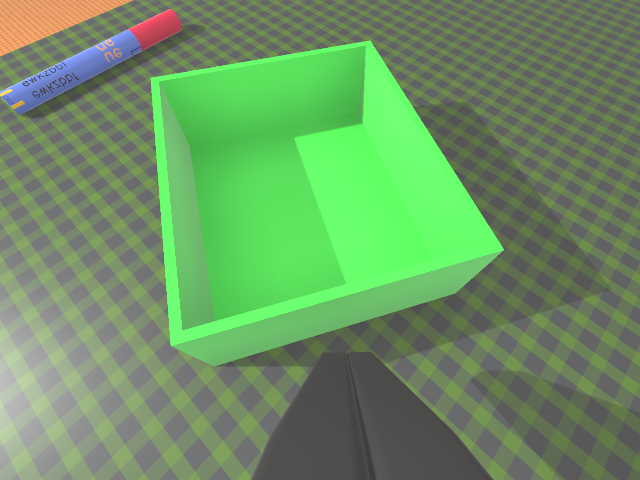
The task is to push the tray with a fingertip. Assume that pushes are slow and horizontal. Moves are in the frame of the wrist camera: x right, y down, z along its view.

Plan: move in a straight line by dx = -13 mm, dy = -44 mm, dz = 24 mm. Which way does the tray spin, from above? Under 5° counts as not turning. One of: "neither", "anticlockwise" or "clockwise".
neither
